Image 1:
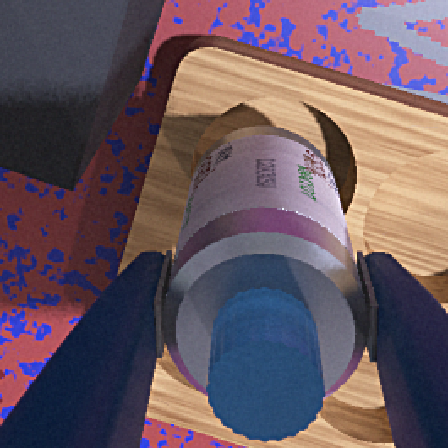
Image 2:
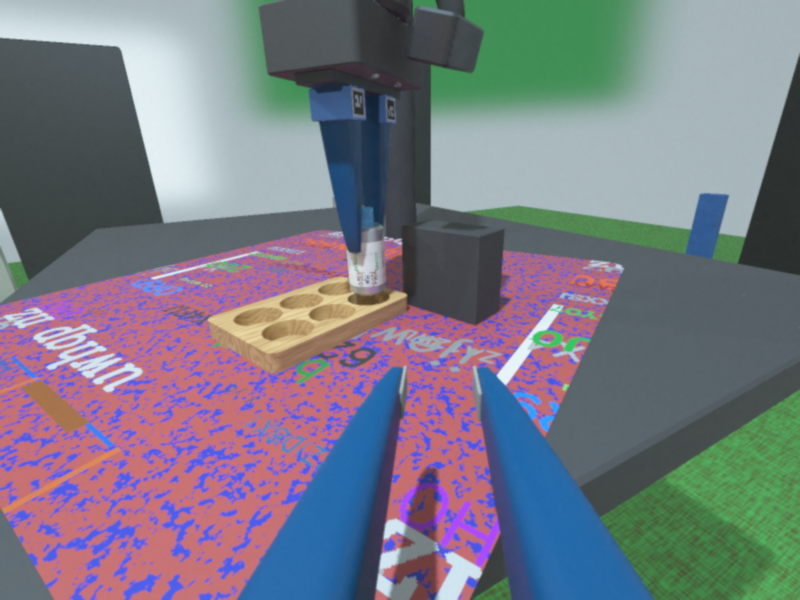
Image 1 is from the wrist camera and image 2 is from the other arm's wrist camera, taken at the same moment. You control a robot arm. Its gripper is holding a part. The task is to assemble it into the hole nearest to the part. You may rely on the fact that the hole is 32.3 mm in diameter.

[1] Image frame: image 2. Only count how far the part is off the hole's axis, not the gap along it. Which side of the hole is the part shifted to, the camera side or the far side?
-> The far side, 2.2 mm.
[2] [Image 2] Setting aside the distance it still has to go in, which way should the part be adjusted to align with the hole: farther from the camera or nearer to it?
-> Nearer
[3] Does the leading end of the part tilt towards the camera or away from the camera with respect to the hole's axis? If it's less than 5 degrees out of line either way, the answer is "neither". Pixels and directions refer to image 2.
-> neither
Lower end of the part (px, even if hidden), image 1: [262, 191]
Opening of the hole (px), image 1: [272, 176]
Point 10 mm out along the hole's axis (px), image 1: [273, 196]
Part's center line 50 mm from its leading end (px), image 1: [264, 338]
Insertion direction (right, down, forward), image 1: [0.09, -0.28, 0.95]
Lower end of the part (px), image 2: [368, 290]
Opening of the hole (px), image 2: [368, 297]
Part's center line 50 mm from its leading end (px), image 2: [364, 224]
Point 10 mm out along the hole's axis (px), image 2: [367, 285]
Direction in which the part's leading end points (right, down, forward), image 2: [0.03, 0.93, 0.36]
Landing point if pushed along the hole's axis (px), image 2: [368, 296]
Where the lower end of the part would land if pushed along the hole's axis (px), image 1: [262, 181]
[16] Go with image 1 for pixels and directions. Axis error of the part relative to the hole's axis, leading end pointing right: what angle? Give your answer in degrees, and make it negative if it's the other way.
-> 0
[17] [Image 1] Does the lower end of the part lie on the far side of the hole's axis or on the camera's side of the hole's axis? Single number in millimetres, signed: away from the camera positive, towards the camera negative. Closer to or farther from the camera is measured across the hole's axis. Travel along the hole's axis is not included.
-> 0.9
